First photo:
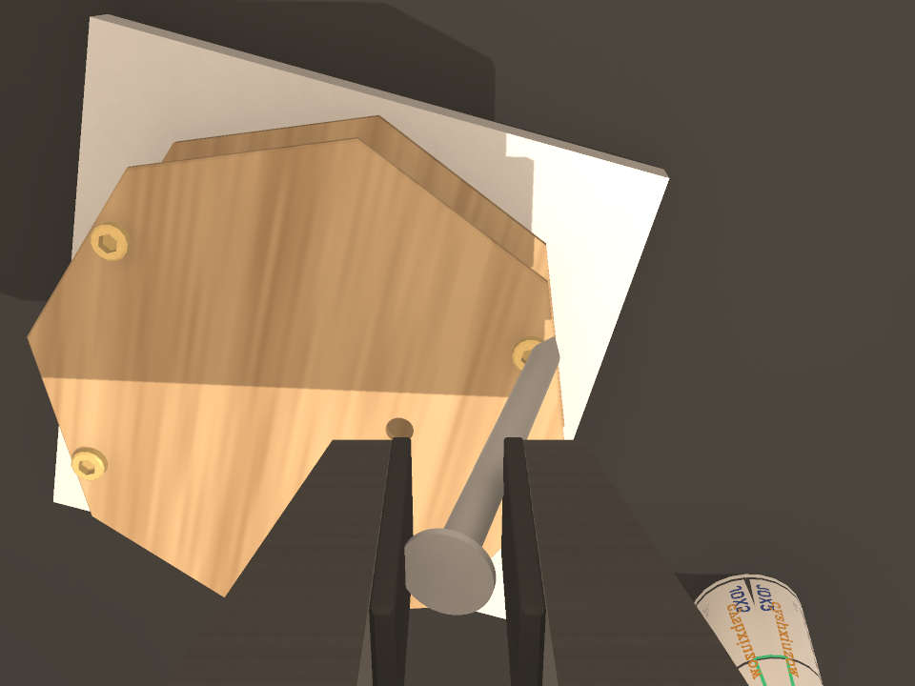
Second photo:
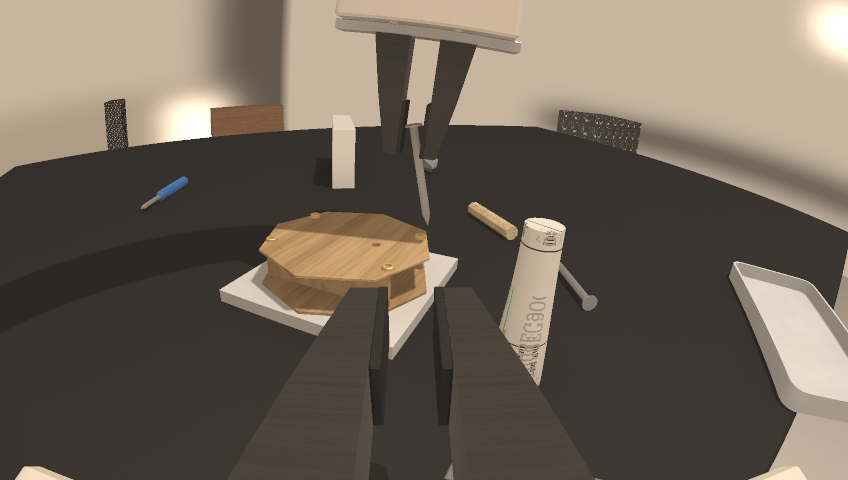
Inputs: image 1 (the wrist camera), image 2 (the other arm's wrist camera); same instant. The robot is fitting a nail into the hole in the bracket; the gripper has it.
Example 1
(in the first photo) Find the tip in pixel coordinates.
(553, 338)
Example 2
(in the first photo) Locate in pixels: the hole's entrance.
(399, 430)
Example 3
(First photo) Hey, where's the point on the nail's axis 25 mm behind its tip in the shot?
(521, 409)
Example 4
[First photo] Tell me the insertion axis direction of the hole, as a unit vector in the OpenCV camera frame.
[0.08, -0.41, 0.91]
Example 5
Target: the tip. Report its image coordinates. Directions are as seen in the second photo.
(427, 224)
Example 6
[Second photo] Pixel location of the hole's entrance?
(376, 244)
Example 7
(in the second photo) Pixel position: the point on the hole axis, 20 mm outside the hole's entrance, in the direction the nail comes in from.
(377, 212)
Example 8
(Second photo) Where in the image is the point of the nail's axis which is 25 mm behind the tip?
(422, 185)
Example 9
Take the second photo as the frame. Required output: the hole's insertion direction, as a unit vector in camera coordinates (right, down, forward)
[-0.06, 0.92, 0.39]
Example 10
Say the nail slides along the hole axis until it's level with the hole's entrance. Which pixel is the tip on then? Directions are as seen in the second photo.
(426, 235)
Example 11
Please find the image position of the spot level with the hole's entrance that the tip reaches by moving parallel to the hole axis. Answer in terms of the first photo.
(552, 322)
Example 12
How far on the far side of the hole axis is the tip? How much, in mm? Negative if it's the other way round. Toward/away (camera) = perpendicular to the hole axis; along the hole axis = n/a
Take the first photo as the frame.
-25.8
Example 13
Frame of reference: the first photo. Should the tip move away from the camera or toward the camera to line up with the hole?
Away
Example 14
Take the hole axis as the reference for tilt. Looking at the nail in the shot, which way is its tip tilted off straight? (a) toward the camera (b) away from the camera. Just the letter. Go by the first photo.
a
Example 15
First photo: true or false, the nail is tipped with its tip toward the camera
true
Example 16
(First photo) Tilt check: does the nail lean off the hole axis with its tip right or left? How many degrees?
Right, 12°
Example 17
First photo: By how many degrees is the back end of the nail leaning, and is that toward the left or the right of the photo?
12°, toward the left.
